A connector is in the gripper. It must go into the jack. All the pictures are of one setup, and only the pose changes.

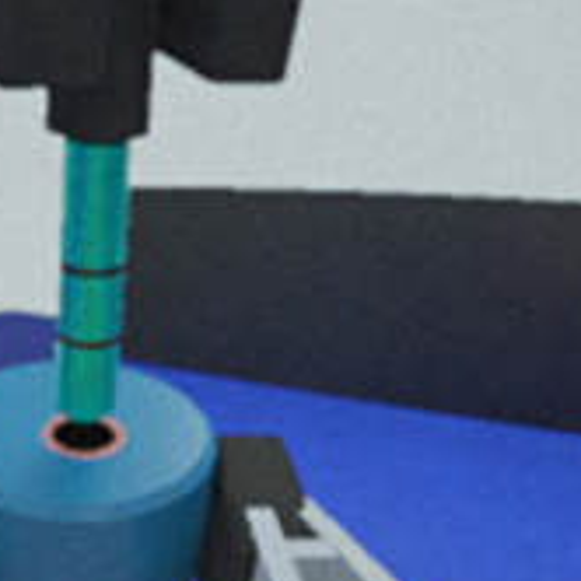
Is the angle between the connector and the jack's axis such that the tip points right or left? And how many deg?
0 deg
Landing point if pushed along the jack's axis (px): (83, 434)
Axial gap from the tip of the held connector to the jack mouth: 3 mm

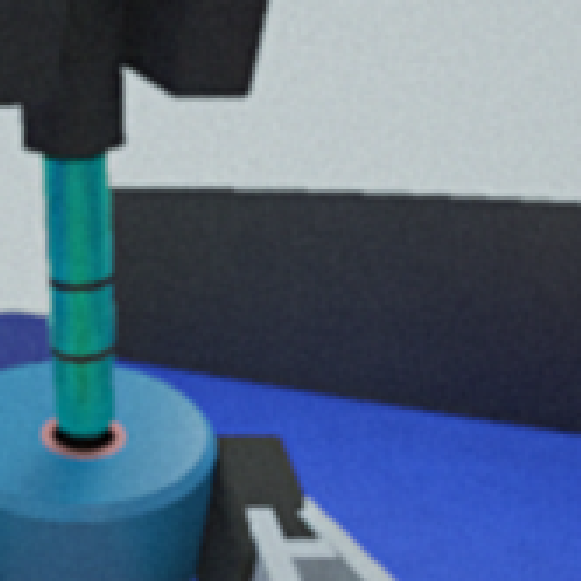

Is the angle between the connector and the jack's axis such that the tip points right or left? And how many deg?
Right, 4 deg
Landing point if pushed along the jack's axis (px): (84, 435)
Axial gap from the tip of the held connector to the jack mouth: 1 mm

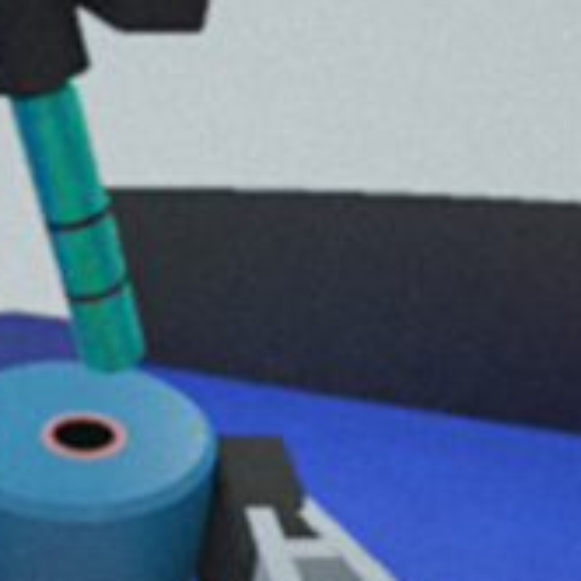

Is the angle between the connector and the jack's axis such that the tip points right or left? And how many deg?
Right, 16 deg
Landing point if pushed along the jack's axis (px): (110, 435)
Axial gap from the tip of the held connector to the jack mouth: 9 mm

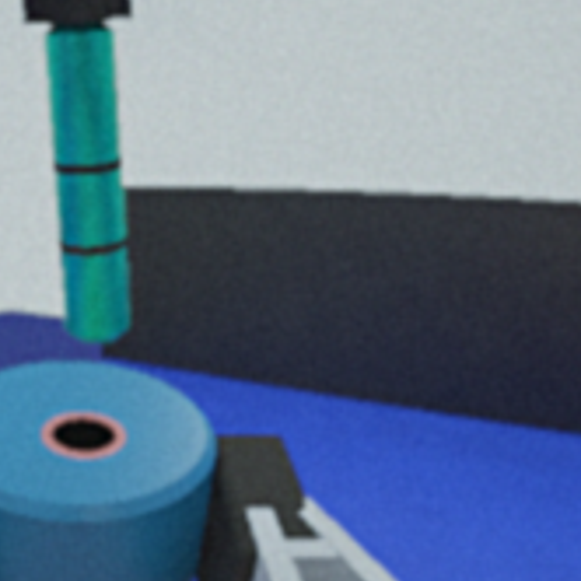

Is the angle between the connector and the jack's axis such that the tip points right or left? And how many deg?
Right, 6 deg
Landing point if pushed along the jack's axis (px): (91, 444)
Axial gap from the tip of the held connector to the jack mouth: 13 mm
